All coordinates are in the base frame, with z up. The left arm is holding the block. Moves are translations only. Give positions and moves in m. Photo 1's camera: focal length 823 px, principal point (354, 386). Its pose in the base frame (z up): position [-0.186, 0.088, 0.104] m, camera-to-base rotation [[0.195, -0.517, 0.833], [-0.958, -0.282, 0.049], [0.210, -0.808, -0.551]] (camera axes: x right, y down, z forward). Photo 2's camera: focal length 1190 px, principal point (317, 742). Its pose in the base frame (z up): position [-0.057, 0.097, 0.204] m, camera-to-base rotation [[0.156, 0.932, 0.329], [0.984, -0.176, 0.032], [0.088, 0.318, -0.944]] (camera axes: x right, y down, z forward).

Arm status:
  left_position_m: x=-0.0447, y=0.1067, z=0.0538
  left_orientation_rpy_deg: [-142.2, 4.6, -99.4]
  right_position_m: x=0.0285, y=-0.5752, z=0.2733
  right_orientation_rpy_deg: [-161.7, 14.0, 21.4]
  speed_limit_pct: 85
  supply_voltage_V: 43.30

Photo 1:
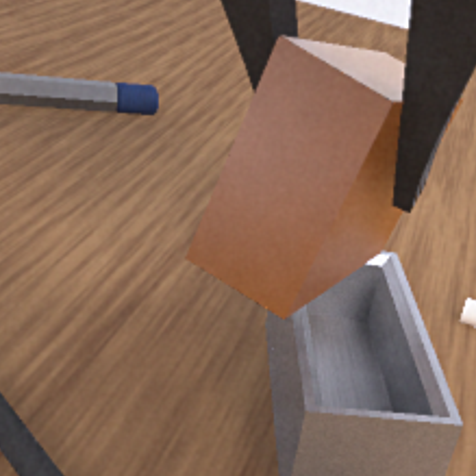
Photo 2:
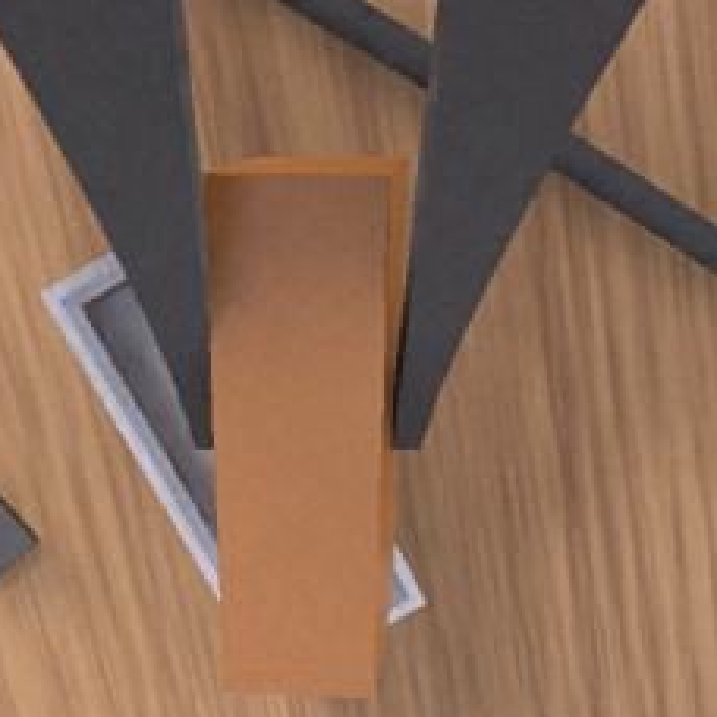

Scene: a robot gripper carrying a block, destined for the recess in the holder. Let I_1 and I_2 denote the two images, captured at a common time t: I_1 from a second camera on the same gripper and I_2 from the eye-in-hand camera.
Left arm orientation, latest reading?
[-142.2, 4.6, -99.4]

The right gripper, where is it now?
x=0.0285, y=-0.5752, z=0.2733

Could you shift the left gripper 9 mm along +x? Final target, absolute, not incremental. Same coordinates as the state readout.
x=-0.0357, y=0.1067, z=0.0538

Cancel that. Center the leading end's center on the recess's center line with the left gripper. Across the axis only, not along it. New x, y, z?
x=-0.0368, y=0.0935, z=0.0538
